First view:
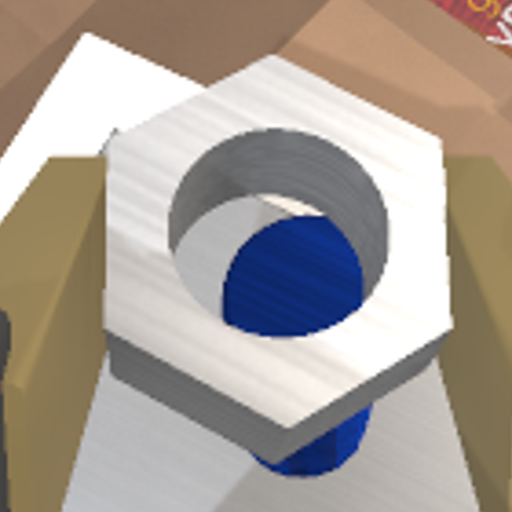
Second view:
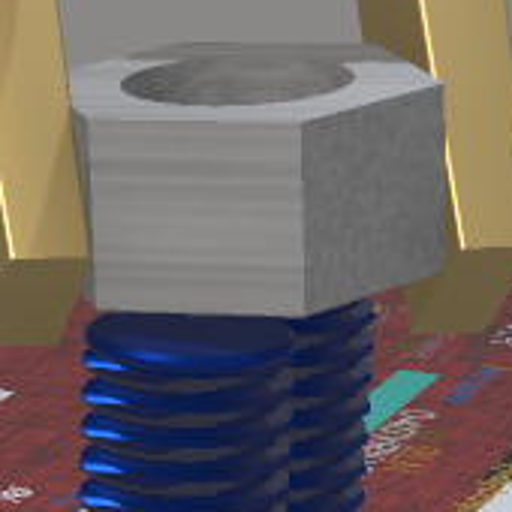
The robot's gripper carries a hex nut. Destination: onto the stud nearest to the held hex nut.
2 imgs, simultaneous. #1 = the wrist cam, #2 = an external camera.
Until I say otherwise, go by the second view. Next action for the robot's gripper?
Tilt the hex nut's top 4° right, pivoting on its leading end. Move the hex nut 4 mm left and 2 mm to the near side. Then guide it straight on.
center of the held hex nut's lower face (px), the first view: [266, 287]
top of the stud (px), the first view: [310, 294]
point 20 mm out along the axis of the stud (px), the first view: [316, 228]
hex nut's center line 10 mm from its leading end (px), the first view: [273, 254]
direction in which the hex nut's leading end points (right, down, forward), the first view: [-0.08, 0.41, 0.91]
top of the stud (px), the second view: [190, 329]
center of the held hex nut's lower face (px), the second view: [242, 266]
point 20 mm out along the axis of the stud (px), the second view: [200, 109]
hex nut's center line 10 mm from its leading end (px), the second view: [239, 158]
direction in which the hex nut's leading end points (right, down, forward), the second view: [0.05, 0.93, 0.35]
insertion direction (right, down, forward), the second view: [-0.02, 0.94, 0.34]
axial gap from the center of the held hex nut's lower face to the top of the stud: 5 mm
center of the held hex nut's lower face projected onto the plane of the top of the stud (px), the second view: [239, 324]
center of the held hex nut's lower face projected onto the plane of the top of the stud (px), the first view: [266, 303]

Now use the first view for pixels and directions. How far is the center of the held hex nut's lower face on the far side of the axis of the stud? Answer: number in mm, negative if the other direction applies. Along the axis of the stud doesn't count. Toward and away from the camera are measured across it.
-1

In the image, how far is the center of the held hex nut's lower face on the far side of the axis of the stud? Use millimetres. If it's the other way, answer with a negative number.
-1
